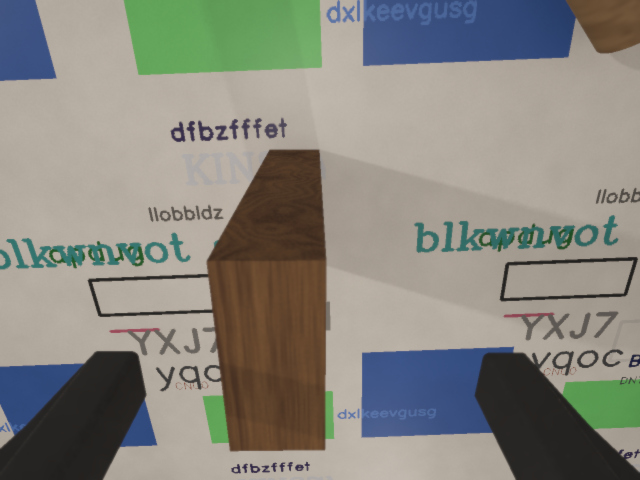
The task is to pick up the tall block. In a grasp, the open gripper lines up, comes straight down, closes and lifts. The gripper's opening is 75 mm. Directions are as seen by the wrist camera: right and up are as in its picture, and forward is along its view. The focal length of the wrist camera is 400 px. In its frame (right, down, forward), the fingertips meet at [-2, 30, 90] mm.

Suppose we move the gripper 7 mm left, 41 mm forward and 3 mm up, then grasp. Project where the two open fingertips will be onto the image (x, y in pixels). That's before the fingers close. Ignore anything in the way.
[178, 321] and [408, 323]

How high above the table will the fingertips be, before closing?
87 mm

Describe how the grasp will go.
It's held firmly, and lifts cleanly.
